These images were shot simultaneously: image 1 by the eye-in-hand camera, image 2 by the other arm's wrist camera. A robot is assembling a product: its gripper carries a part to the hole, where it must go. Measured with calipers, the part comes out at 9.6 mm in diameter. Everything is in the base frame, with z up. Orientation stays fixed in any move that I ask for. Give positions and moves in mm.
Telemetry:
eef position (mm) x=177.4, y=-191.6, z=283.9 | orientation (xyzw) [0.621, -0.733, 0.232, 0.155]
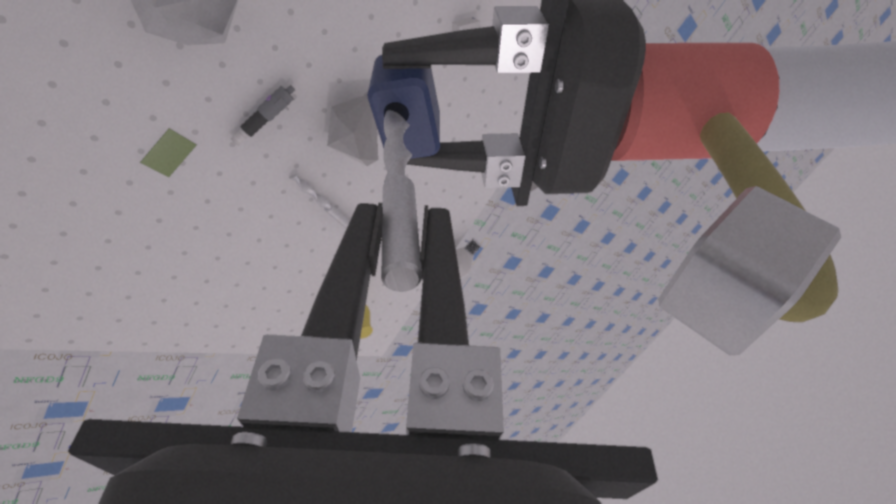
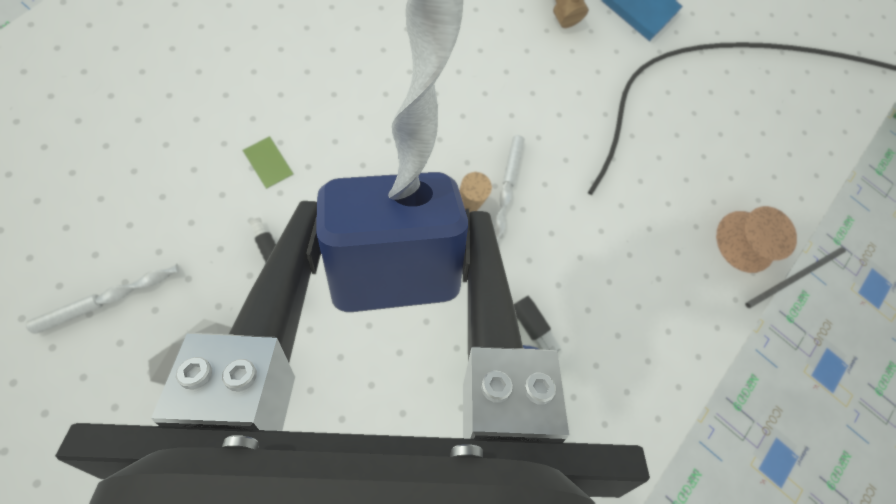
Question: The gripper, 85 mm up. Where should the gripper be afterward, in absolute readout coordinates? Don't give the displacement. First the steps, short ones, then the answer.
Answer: Now at x=177.4, y=-191.6, z=283.9
Move by x=0.0, y=0.0, z=85.0
x: 177.4 + 0.0 = 177.4
y: -191.6 + 0.0 = -191.6
z: 283.9 + 85.0 = 368.9
Answer: x=177.4, y=-191.6, z=368.9
